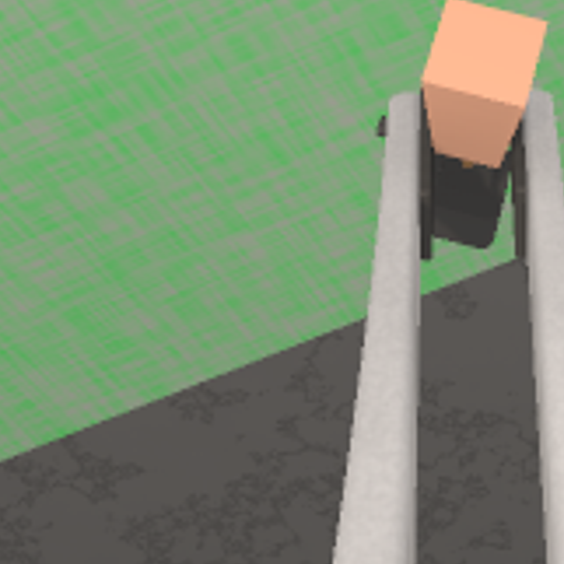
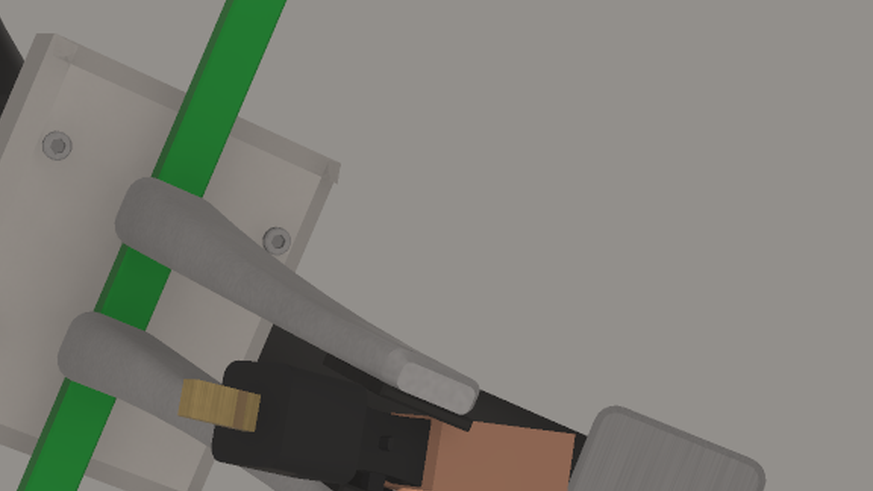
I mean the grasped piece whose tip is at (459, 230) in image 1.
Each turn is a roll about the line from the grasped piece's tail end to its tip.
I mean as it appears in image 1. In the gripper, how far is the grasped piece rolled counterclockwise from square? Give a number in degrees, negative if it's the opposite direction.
-16
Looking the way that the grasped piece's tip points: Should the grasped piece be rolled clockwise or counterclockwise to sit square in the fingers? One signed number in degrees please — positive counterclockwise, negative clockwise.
+16
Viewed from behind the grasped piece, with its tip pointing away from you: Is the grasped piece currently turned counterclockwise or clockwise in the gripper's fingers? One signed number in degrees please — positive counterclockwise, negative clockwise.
-16
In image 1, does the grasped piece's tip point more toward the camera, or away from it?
Away
